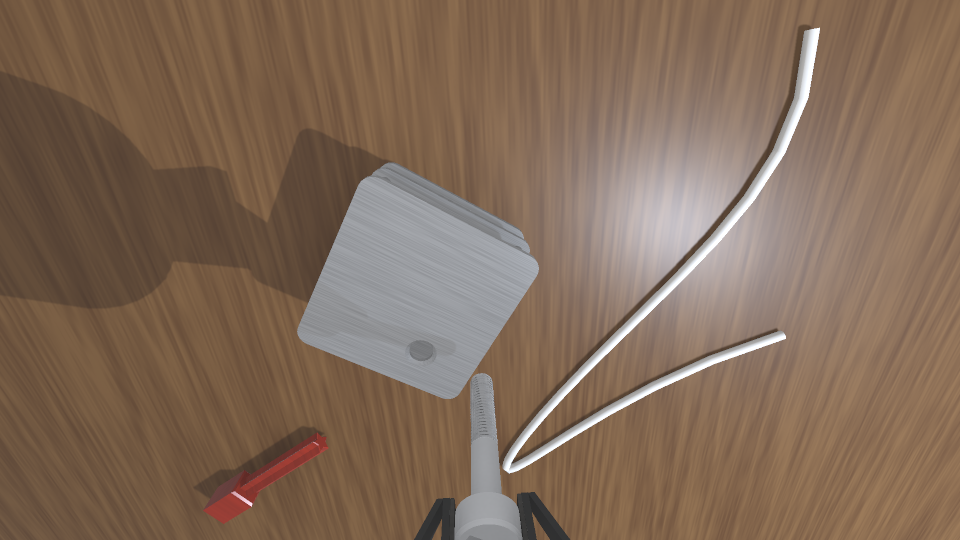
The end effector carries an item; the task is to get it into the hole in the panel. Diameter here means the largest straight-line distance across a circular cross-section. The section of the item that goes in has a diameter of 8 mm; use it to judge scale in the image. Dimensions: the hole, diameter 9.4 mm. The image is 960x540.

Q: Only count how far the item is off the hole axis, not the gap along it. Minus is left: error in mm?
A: 23.1 mm

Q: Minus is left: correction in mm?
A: -23.1 mm

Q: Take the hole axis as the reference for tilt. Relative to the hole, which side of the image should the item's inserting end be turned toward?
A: Left

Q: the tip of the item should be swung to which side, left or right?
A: left

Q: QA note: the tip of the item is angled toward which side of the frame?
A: Right
